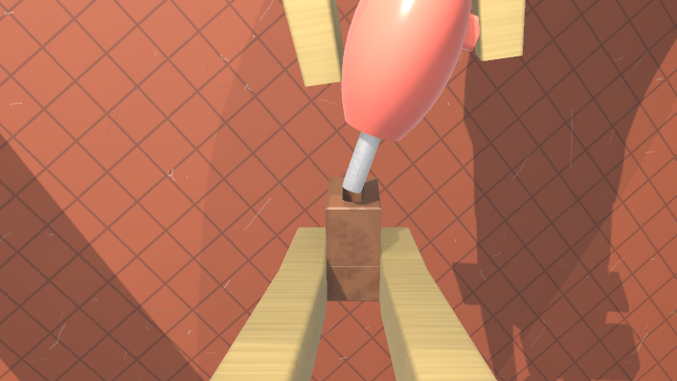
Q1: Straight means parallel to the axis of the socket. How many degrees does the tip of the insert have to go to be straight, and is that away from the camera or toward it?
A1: 4°, away from the camera
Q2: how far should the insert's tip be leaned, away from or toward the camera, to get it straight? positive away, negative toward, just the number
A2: +4°
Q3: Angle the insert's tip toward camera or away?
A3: away
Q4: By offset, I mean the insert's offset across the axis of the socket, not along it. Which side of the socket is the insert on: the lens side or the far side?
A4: the lens side
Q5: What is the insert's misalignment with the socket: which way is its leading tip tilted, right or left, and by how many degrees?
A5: Left, 19 degrees
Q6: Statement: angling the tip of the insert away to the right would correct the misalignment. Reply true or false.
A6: true
